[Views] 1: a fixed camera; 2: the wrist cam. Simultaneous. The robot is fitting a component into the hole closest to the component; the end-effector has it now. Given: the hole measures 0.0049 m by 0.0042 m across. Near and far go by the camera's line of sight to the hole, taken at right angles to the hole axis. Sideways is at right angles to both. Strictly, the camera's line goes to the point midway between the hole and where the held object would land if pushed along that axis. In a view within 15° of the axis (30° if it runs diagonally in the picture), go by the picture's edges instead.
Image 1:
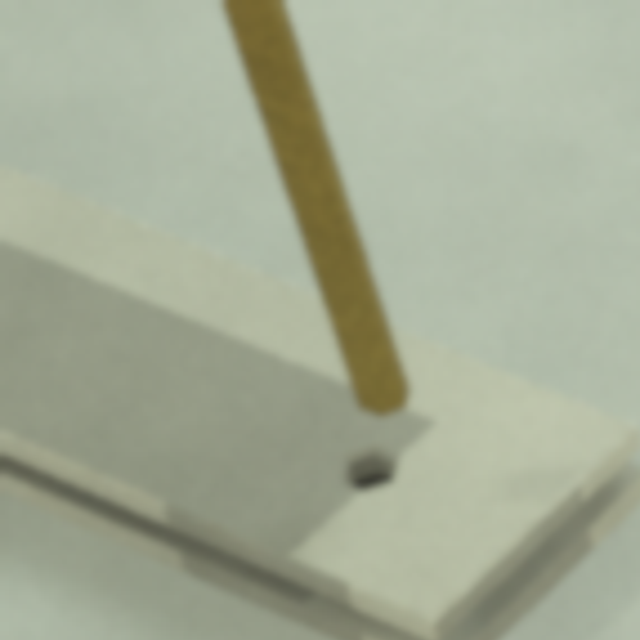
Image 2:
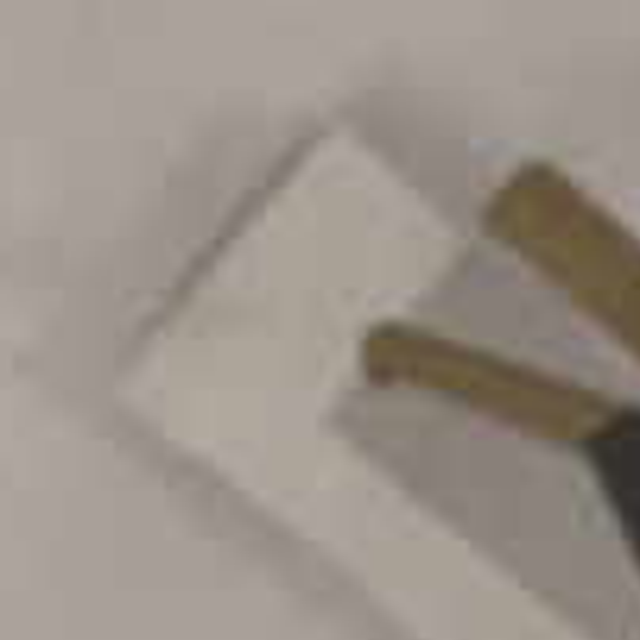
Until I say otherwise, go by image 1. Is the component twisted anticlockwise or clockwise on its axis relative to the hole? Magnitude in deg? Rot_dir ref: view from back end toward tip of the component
Can't tell exactly from this view: probably between 23° clockwise and 5° anticlockwise. I'd look again from closer, or from another side.

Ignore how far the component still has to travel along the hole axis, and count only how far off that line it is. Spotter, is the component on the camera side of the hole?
Yes

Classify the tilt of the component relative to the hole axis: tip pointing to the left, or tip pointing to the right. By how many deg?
Right, 3°
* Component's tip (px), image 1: [385, 401]
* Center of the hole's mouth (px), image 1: [368, 468]
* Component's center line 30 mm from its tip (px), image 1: [287, 103]
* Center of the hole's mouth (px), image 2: [389, 360]
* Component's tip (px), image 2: [383, 345]
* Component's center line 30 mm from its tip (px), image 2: [530, 402]
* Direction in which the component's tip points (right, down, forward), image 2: [-0.15, -0.12, 0.98]
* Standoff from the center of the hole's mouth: 0.93 cm
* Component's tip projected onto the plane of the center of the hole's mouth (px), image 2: [351, 328]
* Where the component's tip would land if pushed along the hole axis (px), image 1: [408, 485]
